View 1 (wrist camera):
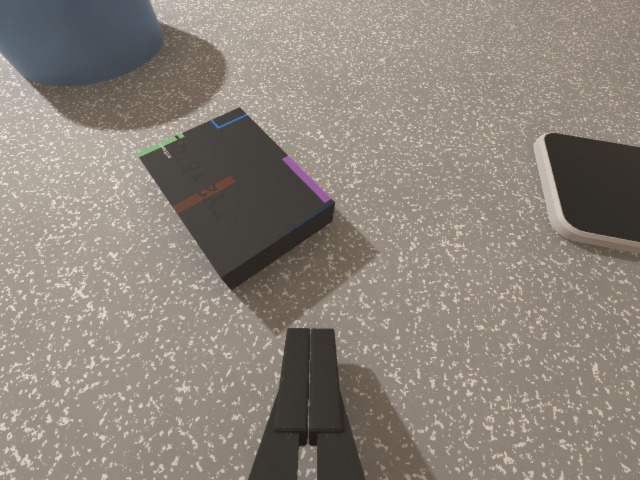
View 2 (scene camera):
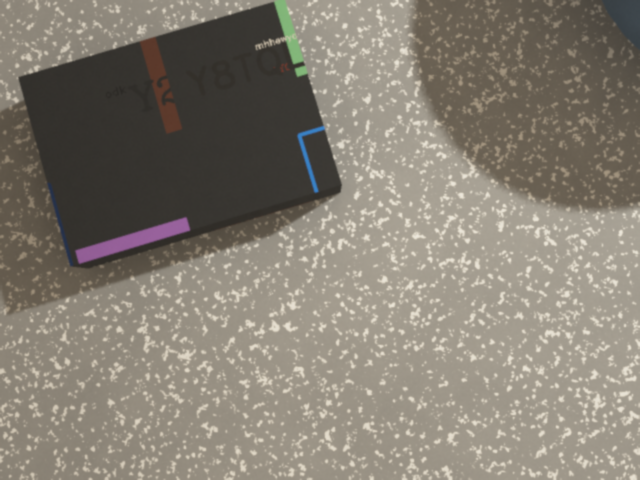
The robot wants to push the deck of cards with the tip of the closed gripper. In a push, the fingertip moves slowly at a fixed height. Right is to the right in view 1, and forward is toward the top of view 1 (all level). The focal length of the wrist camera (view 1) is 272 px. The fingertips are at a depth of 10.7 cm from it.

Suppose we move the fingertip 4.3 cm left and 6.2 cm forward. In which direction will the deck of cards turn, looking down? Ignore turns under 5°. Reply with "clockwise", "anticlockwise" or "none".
clockwise

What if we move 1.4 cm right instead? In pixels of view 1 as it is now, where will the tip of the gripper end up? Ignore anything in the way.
[344, 334]

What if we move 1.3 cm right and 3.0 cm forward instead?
[340, 265]

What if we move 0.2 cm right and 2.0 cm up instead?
[318, 323]
